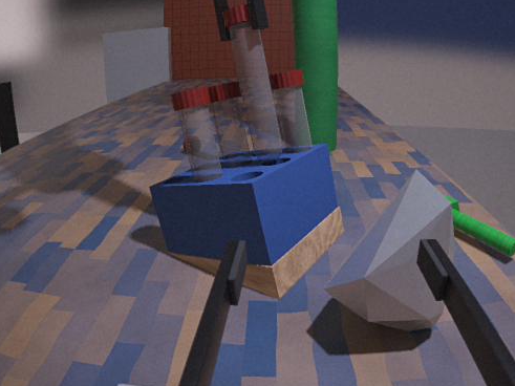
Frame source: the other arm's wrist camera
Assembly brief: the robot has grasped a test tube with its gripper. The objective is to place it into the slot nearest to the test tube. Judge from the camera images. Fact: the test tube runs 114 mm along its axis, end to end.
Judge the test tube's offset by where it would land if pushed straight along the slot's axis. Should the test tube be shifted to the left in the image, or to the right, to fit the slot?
It should be shifted to the right.
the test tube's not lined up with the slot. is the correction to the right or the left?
to the right
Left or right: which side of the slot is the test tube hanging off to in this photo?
left
